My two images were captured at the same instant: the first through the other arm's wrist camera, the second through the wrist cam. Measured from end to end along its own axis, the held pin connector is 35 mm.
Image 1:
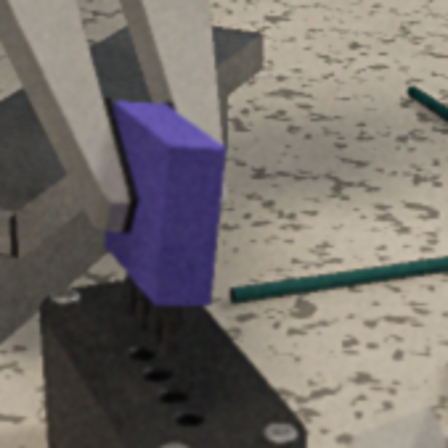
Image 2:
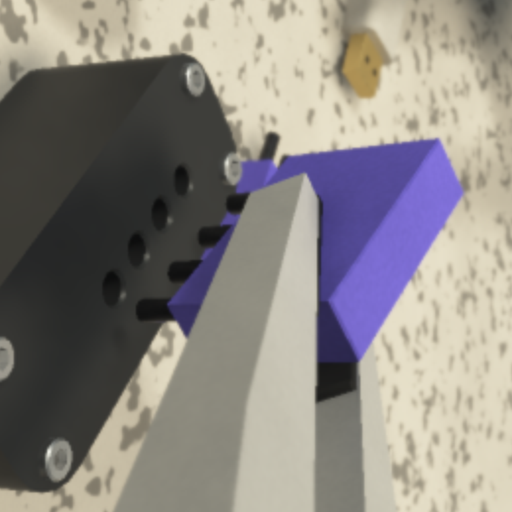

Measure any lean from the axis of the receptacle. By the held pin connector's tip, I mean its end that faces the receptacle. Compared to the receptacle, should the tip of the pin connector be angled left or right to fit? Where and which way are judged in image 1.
Right.
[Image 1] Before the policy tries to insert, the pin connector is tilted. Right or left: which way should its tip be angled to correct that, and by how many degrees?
Right, 5.8 degrees
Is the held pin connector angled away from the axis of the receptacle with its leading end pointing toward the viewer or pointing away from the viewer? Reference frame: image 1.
toward
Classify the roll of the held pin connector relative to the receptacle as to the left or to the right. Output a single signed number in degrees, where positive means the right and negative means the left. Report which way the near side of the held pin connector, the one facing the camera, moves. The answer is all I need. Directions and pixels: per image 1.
-3.8
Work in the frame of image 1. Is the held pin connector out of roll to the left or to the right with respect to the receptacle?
left
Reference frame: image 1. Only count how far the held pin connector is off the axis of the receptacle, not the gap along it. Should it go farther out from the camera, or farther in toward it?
Farther in toward the camera, 3.2 mm.
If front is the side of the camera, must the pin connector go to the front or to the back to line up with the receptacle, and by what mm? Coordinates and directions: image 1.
To the front, 3.2 mm.
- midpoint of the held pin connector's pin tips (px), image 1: (150, 333)
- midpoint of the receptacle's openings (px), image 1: (165, 384)
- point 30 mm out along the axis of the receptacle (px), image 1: (162, 218)
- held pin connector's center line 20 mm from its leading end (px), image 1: (160, 216)
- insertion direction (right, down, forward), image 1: [-0.06, 0.87, 0.48]
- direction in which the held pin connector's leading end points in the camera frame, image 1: [-0.14, 0.94, 0.32]
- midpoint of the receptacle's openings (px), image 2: (150, 232)
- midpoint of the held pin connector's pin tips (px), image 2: (190, 254)
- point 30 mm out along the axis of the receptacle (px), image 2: (338, 227)
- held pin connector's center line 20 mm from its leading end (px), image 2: (303, 248)
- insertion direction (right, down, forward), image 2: [-0.88, 0.08, 0.47]
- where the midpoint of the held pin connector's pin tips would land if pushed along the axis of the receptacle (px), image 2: (143, 255)
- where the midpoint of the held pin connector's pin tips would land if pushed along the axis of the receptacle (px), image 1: (151, 375)
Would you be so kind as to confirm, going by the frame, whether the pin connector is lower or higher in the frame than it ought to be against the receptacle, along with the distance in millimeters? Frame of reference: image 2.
Lower, 3.3 mm
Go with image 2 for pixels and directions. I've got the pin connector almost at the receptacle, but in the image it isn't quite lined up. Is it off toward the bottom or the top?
bottom
